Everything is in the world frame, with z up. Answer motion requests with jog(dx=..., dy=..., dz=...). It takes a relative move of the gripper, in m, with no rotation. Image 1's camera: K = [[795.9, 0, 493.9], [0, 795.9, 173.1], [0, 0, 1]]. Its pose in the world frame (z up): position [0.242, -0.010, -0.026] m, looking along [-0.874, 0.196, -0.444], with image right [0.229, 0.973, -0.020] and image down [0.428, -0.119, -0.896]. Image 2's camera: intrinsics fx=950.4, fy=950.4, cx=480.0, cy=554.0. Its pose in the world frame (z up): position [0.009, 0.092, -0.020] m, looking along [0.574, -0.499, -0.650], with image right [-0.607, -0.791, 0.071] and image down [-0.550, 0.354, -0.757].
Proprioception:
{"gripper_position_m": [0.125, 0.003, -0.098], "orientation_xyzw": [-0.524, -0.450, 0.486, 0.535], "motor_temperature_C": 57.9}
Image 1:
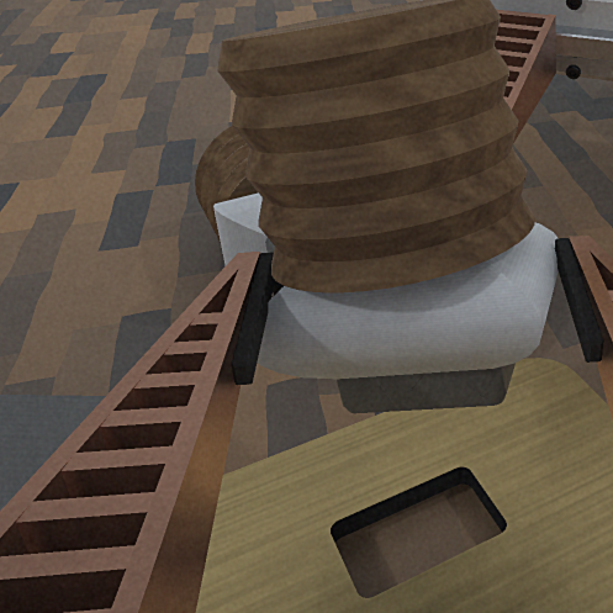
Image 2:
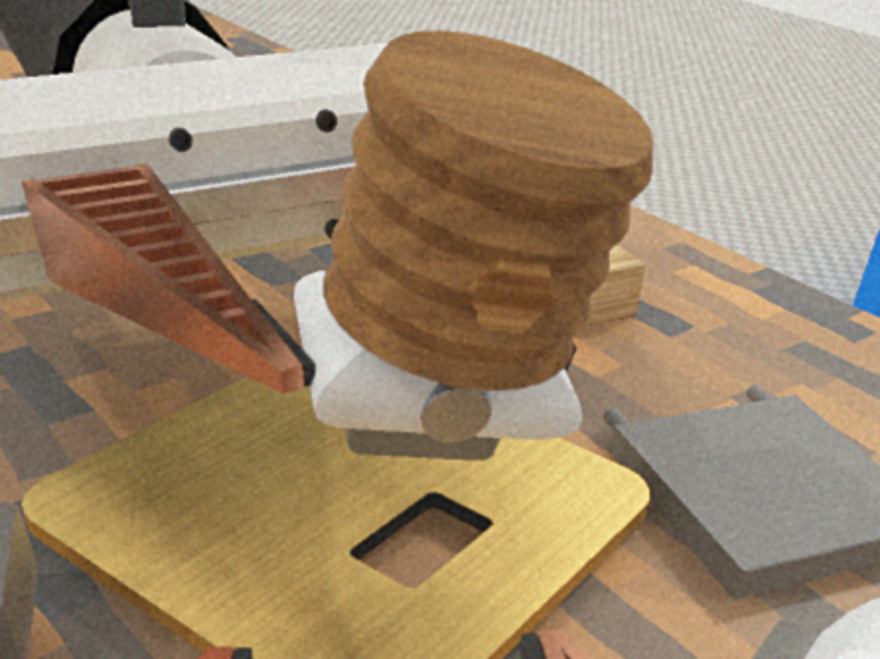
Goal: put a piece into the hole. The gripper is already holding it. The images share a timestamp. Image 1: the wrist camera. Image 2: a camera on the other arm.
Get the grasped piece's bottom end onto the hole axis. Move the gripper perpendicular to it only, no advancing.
jog(dx=0.003, dy=-0.005, dz=0.000)
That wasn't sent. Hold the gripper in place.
jog(dx=0.000, dy=0.000, dz=0.000)
